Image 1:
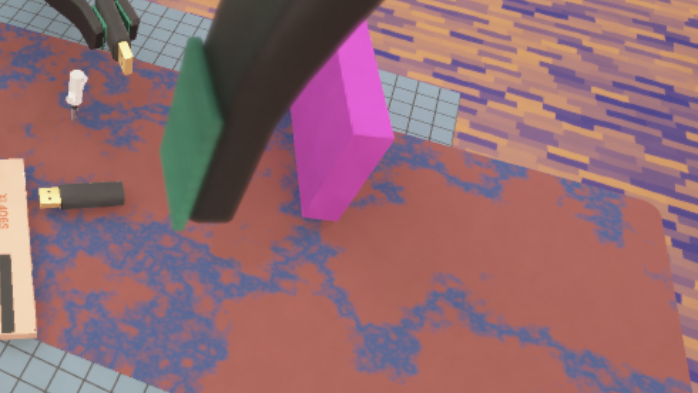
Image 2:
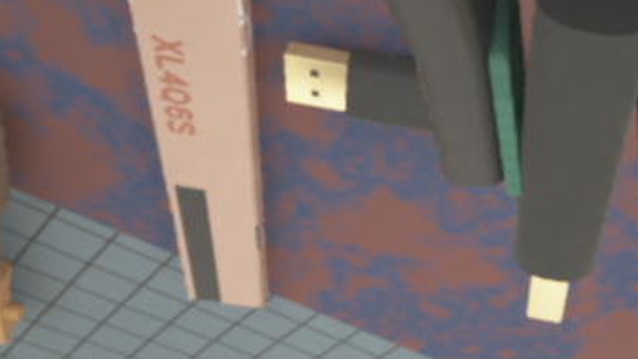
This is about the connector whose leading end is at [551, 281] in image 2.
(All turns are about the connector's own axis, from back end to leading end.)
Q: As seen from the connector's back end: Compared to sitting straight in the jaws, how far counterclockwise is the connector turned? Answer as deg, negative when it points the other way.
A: -8.7
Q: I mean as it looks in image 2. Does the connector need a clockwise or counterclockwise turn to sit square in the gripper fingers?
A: counterclockwise
